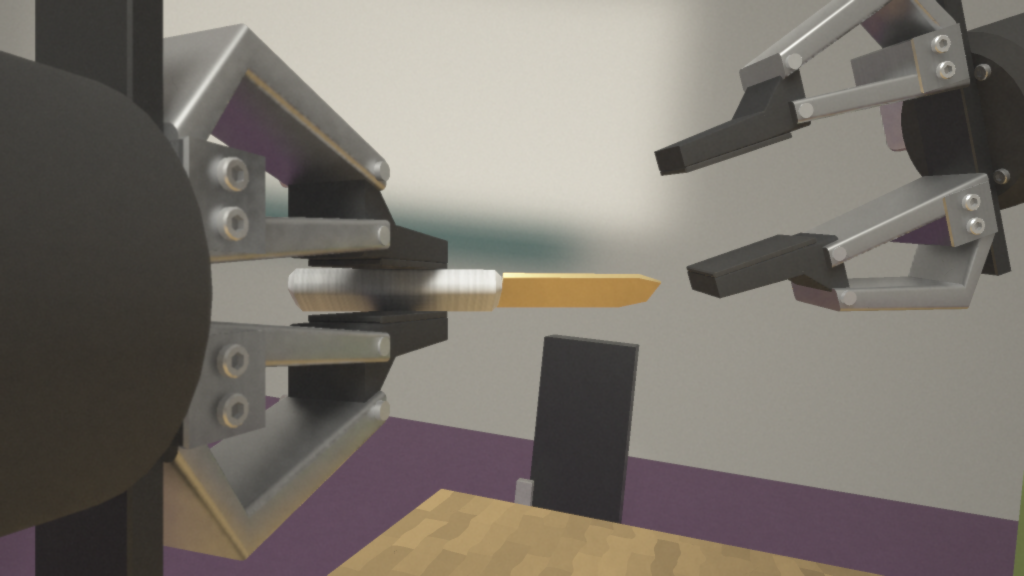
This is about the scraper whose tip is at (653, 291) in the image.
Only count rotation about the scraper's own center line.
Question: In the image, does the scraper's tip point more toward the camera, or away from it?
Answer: Away
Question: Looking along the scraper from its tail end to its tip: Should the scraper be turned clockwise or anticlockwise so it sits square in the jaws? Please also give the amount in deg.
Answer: 24° clockwise
